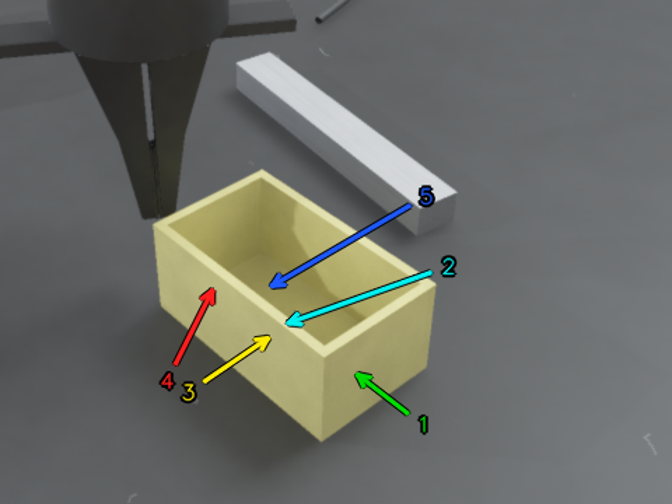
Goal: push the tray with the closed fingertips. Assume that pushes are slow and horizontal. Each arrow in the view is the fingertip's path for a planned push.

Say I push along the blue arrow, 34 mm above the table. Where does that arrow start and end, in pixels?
From (409, 205) to (272, 285)

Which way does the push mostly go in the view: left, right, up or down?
left

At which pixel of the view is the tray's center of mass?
(289, 303)

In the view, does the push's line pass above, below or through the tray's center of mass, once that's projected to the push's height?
Through it

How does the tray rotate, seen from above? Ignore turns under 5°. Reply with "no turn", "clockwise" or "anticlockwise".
no turn
